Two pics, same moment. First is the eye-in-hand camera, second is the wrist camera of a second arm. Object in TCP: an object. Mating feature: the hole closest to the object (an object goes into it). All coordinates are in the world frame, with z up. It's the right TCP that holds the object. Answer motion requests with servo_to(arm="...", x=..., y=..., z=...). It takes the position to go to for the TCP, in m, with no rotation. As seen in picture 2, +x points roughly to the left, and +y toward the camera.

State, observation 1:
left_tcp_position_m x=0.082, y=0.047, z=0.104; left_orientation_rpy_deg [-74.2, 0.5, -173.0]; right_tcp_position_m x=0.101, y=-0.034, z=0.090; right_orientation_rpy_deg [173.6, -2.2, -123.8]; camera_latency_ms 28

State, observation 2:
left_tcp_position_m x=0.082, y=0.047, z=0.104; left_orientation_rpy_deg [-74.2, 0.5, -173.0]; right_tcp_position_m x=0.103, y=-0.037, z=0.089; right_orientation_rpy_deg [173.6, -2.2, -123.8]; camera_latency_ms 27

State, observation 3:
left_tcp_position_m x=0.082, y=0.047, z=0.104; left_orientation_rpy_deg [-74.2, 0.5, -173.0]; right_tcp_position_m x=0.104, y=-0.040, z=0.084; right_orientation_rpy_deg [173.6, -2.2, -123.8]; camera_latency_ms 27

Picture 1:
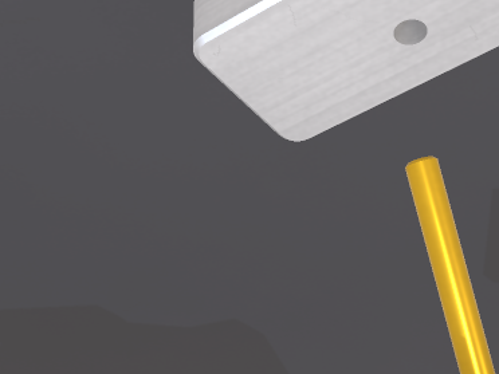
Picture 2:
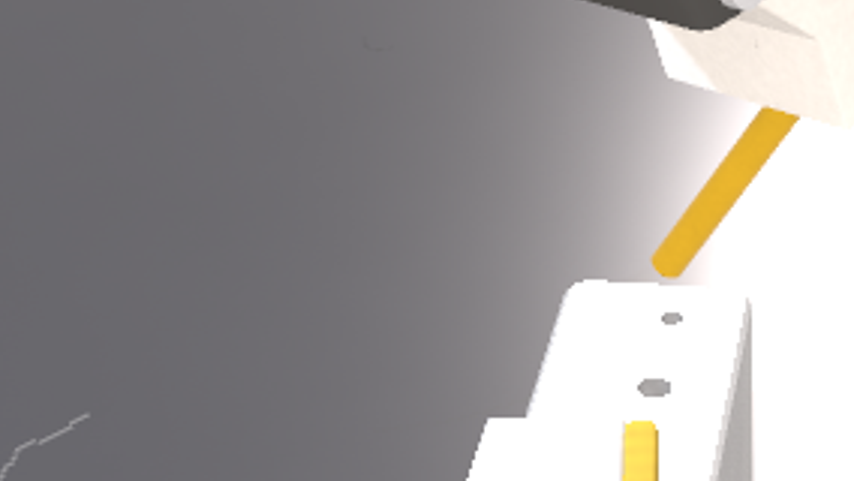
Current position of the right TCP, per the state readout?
x=0.104, y=-0.040, z=0.084

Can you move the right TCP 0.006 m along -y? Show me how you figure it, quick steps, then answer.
Now at x=0.104, y=-0.040, z=0.084
Move by x=0.000, y=-0.006, z=0.000
x: 0.104 + 0.000 = 0.104
y: -0.040 - 0.006 = -0.046
z: 0.084 + 0.000 = 0.084
=> servo_to(arm="right", x=0.104, y=-0.046, z=0.084)

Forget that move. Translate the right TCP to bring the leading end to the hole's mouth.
servo_to(arm="right", x=0.106, y=-0.041, z=0.068)
